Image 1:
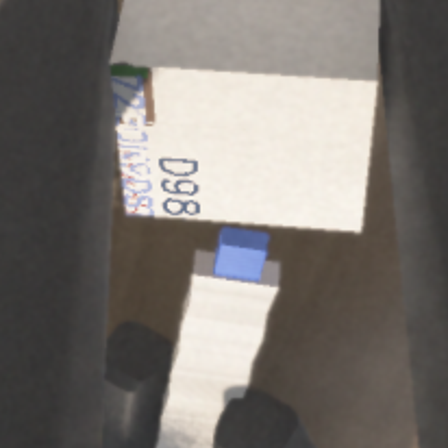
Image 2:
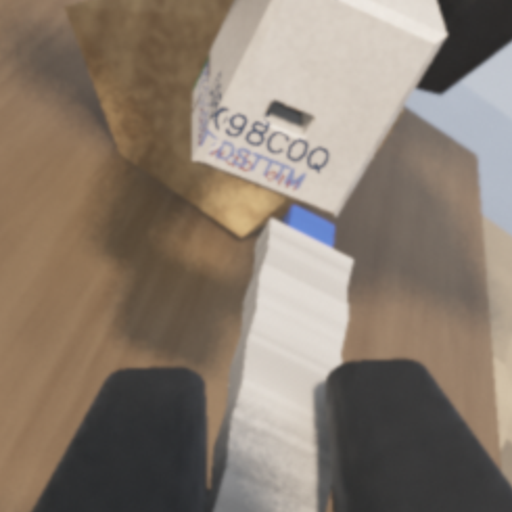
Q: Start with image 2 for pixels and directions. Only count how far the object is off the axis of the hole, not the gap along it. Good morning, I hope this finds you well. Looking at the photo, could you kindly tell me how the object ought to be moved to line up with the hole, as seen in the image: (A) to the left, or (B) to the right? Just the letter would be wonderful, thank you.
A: A
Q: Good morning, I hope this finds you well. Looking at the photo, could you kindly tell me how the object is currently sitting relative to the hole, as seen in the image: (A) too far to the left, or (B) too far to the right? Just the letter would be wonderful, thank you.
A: B
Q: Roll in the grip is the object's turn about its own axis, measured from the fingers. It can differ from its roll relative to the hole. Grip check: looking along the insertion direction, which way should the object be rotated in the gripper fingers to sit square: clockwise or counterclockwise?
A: Counterclockwise
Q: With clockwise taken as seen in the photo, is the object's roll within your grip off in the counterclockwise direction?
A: No
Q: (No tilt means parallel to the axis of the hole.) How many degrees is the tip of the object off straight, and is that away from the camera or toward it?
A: 5.3°, away from the camera
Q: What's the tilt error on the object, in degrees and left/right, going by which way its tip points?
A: 7.2° right
